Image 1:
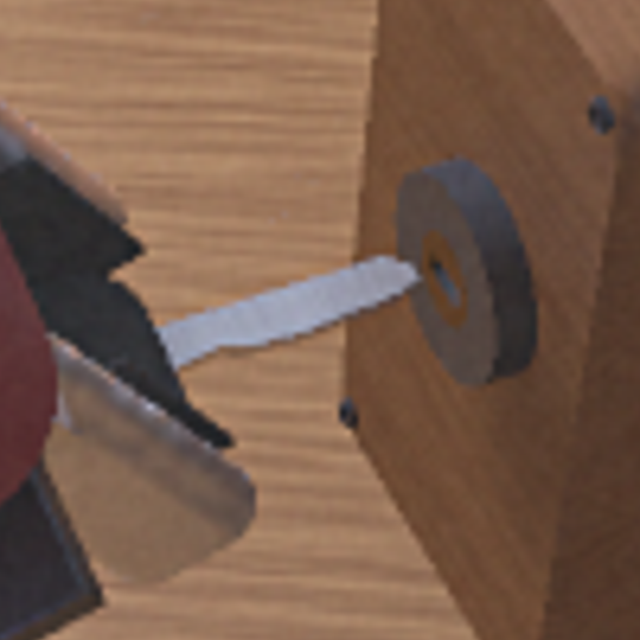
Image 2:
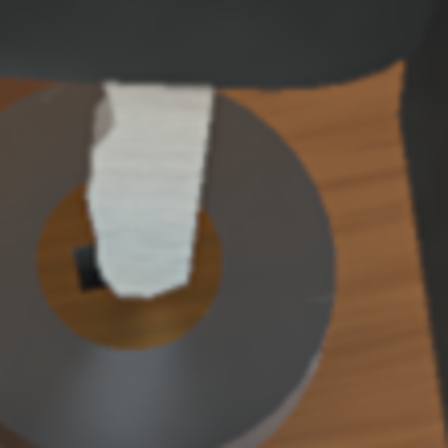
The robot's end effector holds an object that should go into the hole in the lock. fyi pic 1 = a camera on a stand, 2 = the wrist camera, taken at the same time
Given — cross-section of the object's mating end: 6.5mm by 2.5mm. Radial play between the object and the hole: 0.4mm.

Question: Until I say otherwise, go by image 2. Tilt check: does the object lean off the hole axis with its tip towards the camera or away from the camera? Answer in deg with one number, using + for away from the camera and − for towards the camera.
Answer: 0
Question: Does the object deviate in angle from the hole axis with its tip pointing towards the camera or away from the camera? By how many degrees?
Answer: 0 deg
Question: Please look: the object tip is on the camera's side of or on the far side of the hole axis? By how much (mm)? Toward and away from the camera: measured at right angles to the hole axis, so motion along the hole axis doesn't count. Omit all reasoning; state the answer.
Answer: camera's side, 2.9 mm
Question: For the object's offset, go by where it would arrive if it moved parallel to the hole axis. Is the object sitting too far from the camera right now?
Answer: No
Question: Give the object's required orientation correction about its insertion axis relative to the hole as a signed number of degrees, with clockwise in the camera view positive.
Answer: -15°
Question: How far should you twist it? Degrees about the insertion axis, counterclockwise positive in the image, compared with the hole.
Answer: +15
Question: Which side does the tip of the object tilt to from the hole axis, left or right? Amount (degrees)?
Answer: 0 deg
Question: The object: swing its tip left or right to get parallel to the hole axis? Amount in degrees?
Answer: 0 deg
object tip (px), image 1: [413, 276]
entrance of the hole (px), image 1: [444, 279]
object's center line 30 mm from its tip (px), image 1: [189, 347]
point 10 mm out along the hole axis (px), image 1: [370, 302]
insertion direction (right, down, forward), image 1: [0.94, -0.30, 0.16]
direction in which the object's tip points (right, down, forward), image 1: [0.94, -0.31, 0.16]
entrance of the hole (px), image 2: [129, 259]
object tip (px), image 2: [134, 277]
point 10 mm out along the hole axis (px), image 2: [134, 203]
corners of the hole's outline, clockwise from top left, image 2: [71, 248], [176, 226], [188, 271], [81, 293]
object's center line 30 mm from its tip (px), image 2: [150, 82]
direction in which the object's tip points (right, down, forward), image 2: [-0.02, 0.51, 0.86]
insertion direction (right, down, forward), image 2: [-0.02, 0.52, 0.86]
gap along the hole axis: 4.6 mm
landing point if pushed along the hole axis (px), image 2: [132, 301]
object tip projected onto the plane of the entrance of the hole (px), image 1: [448, 265]
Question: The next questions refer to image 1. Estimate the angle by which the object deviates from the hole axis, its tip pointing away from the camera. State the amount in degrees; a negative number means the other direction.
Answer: 0
